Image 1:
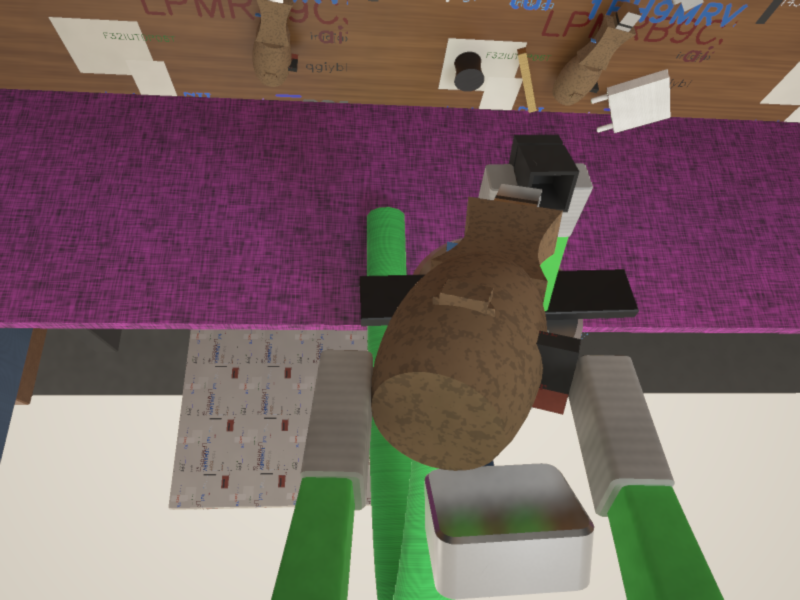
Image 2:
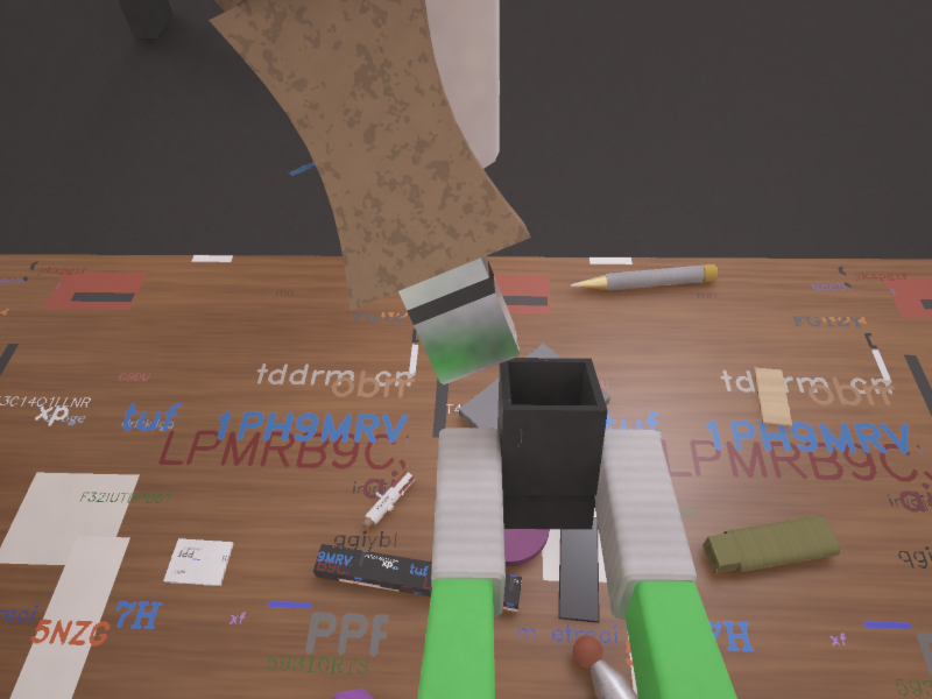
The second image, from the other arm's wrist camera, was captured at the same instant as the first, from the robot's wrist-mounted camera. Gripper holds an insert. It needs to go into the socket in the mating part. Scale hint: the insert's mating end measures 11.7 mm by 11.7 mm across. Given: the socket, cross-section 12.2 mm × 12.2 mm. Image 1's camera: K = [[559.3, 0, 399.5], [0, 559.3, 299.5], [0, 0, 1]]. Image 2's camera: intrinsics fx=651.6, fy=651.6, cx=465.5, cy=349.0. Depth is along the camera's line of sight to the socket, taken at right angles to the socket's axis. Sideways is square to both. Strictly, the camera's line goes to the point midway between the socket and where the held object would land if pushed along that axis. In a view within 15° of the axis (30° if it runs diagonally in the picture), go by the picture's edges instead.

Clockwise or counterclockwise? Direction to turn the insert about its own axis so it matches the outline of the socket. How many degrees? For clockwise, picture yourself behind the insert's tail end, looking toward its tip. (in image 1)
Clockwise, 2 deg
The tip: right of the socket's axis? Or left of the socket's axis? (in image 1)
Left
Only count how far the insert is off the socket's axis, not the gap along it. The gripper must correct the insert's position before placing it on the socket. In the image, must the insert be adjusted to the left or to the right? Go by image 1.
To the right
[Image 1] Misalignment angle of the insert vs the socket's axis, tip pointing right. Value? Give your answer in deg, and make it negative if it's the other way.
15
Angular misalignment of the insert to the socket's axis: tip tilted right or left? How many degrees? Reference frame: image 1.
Right, 15 deg
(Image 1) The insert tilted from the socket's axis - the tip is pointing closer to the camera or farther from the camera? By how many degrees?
Farther, 20 deg
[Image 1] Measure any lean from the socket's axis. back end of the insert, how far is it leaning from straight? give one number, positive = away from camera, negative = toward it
-20°
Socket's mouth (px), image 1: [549, 192]
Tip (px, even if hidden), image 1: [519, 204]
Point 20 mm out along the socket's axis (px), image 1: [568, 233]
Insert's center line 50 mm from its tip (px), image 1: [486, 289]
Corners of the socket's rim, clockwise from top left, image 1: [534, 175], [574, 175], [564, 209], [526, 209]
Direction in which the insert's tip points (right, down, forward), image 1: [0.32, -0.52, 0.79]
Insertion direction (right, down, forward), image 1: [-0.07, -0.70, 0.72]
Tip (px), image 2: [481, 357]
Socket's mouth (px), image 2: [550, 382]
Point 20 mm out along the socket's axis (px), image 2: [559, 257]
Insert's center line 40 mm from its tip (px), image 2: [363, 83]
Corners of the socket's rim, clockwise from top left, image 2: [507, 361], [584, 362], [597, 405], [511, 404]
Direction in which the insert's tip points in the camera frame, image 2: [0.38, 0.88, 0.29]
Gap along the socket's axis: 5 mm
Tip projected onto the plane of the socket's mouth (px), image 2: [480, 384]
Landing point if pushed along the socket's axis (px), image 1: [515, 195]
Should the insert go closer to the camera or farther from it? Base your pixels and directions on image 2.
Farther
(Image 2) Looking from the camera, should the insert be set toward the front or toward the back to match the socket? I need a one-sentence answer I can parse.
It should be set toward the back.
